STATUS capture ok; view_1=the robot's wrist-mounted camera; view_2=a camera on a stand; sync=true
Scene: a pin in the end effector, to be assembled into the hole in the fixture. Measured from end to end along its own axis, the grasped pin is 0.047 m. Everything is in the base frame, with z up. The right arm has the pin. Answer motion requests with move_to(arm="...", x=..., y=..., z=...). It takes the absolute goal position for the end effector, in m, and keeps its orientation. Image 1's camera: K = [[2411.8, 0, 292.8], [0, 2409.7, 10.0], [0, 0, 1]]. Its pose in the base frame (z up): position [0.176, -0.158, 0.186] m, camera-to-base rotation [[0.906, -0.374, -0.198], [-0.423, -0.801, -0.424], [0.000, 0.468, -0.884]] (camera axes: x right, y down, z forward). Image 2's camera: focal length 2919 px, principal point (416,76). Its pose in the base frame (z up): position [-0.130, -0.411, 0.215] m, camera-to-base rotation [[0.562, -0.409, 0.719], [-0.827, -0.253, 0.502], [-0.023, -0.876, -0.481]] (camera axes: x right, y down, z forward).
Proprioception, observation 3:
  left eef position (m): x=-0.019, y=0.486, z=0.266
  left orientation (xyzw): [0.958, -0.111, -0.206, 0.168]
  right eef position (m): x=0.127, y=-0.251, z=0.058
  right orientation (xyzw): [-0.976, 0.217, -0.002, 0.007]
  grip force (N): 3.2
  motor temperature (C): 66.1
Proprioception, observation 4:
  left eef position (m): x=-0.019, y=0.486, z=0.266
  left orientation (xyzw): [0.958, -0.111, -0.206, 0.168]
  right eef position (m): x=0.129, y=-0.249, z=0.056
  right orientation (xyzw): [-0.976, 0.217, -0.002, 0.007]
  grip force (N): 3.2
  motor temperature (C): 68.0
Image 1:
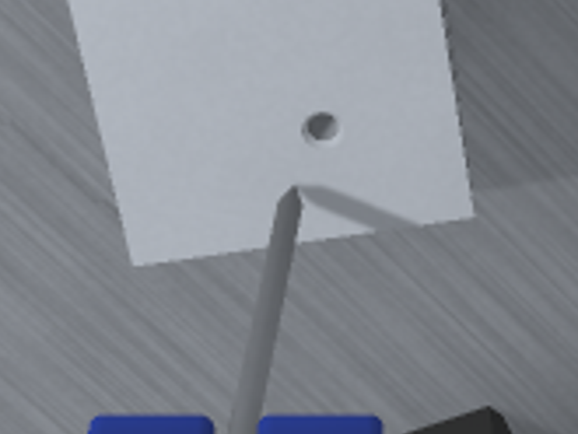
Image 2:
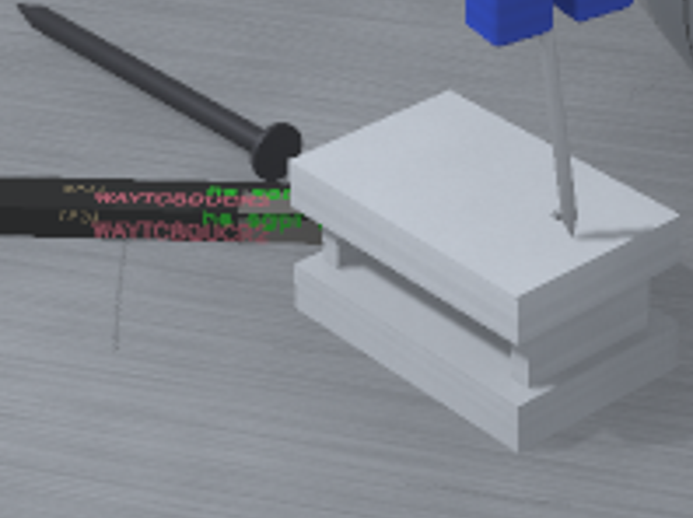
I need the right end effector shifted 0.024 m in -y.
move_to(arm="right", x=0.129, y=-0.273, z=0.056)
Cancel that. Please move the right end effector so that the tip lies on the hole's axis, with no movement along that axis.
move_to(arm="right", x=0.133, y=-0.245, z=0.056)
